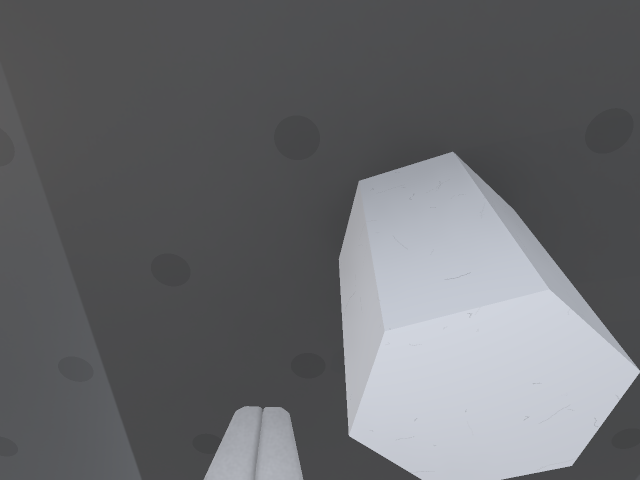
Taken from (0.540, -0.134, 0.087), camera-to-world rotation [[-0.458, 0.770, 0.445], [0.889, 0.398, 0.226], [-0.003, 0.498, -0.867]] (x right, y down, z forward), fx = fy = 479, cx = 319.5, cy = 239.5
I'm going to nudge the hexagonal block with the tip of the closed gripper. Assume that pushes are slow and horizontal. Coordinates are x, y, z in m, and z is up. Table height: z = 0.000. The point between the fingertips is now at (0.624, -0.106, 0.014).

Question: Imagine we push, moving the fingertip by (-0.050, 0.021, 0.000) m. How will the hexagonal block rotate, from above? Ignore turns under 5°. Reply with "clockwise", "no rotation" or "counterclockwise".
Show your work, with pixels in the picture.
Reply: The push goes from (263, 414) to (473, 288).
In the picture, it goes mostly right.
The center of mass is at (447, 300). Projected to the push's height, it's at (437, 272).
The push's line passes below the center of mass.
Pushing right, below the center of mass, turns it counterclockwise.
Answer: counterclockwise
